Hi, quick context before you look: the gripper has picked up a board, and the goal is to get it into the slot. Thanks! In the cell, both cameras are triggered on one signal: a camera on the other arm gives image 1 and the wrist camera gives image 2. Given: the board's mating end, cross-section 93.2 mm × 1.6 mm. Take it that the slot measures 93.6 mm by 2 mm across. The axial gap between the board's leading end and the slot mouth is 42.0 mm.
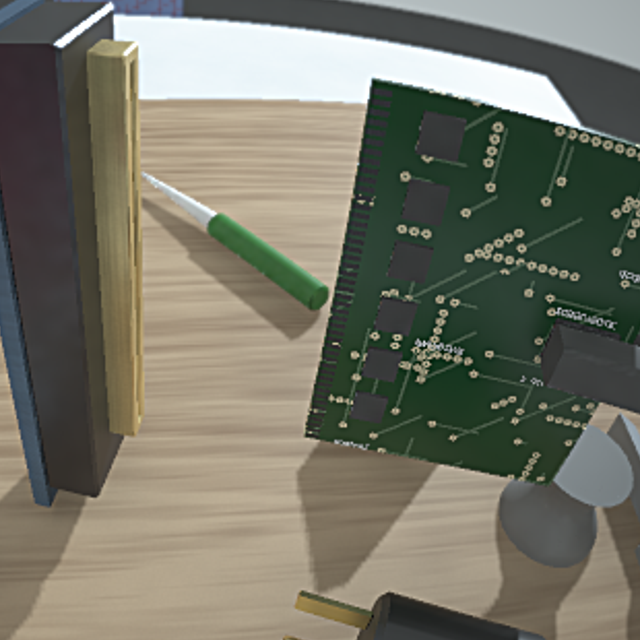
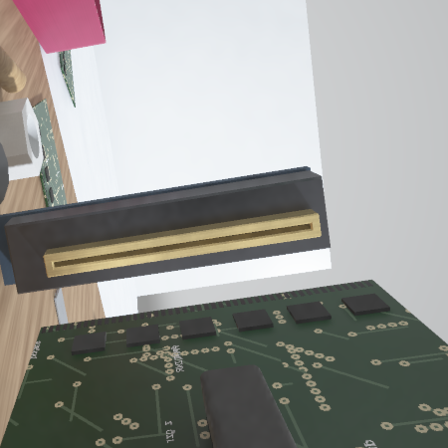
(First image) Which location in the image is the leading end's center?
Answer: x=334, y=287

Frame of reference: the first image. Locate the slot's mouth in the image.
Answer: x=137, y=271

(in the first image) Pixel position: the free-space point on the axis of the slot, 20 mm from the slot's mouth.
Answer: x=228, y=287

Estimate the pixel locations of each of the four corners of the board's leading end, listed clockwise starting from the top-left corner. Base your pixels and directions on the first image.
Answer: x=369, y=89, x=369, y=92, x=304, y=430, x=304, y=426

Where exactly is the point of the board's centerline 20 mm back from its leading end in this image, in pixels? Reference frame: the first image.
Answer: x=426, y=305

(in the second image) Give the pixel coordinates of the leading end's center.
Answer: x=203, y=306

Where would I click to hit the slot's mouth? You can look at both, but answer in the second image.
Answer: x=180, y=246

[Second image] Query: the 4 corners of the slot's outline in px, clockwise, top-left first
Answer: x=58, y=261, x=305, y=224, x=305, y=230, x=59, y=267

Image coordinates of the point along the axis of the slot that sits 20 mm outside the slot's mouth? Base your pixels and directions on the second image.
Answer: x=185, y=265

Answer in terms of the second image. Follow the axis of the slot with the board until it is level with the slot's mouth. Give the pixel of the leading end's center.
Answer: x=187, y=257

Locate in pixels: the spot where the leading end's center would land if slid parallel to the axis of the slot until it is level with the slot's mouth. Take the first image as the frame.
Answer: x=143, y=252

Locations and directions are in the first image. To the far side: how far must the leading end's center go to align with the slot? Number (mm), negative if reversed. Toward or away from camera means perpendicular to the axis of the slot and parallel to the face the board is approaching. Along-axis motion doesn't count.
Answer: -2.4

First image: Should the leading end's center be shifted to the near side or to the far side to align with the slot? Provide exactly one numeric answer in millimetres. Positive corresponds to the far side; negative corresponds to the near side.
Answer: -2.4

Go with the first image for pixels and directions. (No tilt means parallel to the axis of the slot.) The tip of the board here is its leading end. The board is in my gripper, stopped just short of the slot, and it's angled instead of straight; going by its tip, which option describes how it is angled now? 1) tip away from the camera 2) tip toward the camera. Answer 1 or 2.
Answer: 2

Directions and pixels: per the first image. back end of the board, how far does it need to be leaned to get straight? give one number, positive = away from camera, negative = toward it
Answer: -2°

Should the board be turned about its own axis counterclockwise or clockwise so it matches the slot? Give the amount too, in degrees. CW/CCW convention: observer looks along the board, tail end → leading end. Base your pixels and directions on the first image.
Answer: 0°

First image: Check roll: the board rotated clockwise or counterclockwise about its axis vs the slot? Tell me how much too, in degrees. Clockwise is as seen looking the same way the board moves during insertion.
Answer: 0°
